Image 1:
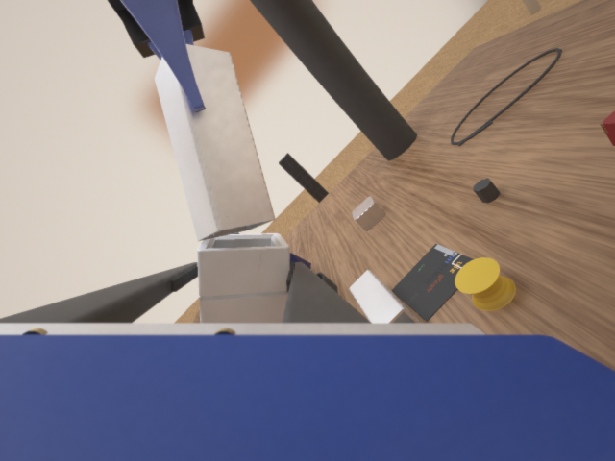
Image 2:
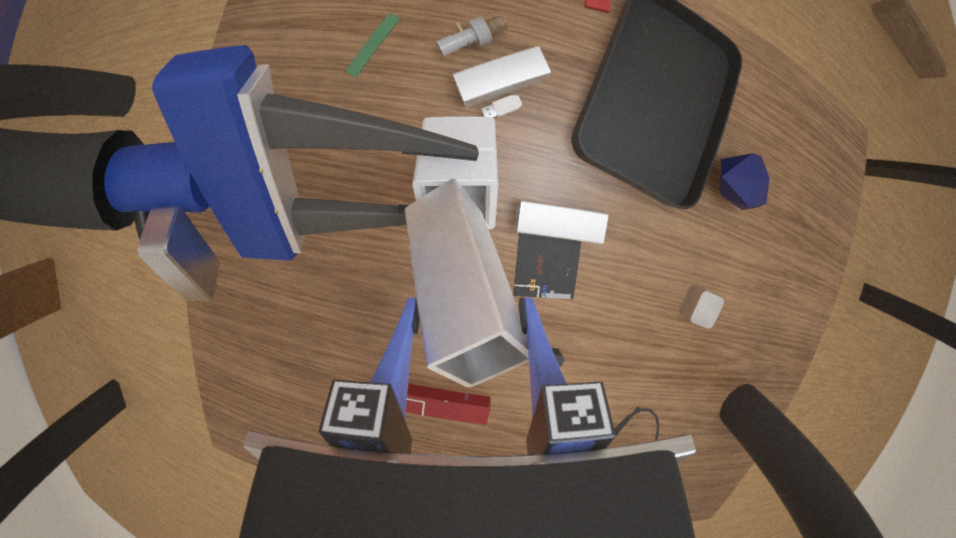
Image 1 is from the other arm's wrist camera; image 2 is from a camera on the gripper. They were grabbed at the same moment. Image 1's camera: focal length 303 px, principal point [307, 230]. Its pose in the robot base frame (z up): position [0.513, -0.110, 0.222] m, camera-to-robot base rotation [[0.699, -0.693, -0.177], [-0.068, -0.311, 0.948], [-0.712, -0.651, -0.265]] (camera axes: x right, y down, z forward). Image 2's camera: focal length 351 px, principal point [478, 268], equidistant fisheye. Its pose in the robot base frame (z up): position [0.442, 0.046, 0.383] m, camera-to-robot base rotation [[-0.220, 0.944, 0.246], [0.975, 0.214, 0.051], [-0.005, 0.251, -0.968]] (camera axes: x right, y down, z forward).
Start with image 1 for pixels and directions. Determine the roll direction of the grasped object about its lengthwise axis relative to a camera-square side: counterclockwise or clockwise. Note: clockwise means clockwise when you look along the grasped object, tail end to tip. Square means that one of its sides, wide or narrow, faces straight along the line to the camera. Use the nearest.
counterclockwise
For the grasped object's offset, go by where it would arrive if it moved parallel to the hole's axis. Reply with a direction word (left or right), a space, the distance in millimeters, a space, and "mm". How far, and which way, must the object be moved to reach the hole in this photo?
right 3.8 mm
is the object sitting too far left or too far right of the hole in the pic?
too far left
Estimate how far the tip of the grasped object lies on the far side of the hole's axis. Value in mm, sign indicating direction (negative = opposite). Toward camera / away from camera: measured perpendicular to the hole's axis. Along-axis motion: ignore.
-5.7
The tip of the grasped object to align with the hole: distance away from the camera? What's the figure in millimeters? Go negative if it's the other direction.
5.7
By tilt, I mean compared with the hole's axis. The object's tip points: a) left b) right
b
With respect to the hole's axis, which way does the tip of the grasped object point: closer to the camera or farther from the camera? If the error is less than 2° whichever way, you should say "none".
closer
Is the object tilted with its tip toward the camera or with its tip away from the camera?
It's tilted 13° with its tip toward the camera.
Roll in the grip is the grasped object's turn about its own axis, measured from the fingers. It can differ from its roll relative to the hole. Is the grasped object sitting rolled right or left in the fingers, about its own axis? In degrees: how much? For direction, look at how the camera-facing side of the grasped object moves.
right, 29°
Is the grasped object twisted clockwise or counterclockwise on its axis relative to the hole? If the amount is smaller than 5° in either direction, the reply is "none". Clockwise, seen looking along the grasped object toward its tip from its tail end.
counterclockwise
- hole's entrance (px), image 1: [244, 240]
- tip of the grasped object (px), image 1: [236, 230]
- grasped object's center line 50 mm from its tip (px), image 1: [209, 132]
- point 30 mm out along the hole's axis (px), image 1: [242, 181]
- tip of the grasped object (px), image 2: [444, 212]
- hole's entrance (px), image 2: [456, 207]
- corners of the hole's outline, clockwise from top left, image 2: [424, 188], [486, 187], [485, 224], [430, 224]
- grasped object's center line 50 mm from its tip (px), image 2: [464, 288]
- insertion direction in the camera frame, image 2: [0.00, -0.88, 0.47]
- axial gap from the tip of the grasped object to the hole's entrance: 6.1 mm
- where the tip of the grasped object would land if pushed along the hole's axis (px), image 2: [445, 202]
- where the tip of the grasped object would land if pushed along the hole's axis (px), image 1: [236, 242]
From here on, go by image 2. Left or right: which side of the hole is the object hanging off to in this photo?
left
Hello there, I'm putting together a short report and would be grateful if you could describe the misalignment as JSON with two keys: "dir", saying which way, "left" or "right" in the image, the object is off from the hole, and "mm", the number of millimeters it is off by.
{"dir": "left", "mm": 6.0}
